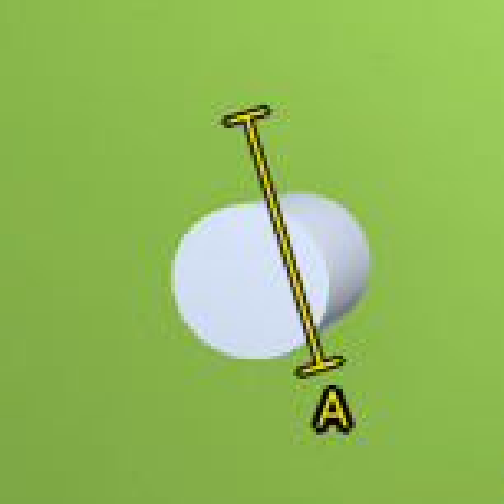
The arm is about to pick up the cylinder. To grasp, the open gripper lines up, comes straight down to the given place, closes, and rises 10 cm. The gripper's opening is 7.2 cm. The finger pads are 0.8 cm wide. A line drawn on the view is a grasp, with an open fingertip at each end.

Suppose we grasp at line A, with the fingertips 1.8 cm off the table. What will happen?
It's held firmly, and lifts cleanly.
